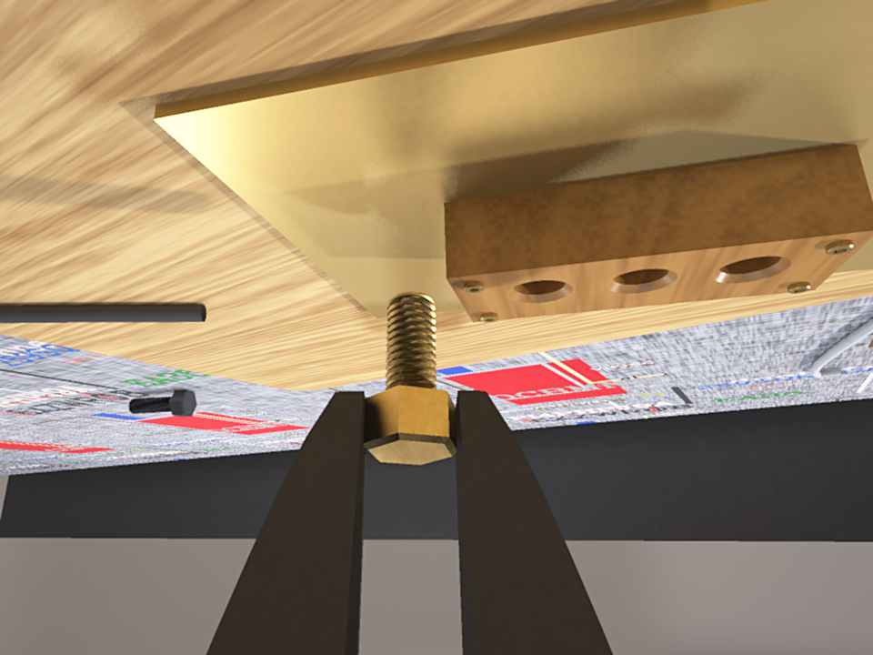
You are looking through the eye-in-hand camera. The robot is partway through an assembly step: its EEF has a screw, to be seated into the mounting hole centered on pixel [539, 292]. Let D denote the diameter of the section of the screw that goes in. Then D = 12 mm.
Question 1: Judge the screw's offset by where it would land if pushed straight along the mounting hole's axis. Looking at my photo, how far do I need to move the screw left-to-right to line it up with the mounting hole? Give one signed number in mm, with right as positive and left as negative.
+32.0 mm

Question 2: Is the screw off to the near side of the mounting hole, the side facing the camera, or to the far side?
near

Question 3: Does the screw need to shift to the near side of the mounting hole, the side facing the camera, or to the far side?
far

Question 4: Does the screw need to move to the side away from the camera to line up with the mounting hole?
Yes

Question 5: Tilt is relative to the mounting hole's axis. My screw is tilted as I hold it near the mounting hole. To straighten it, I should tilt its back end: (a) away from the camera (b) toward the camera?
a
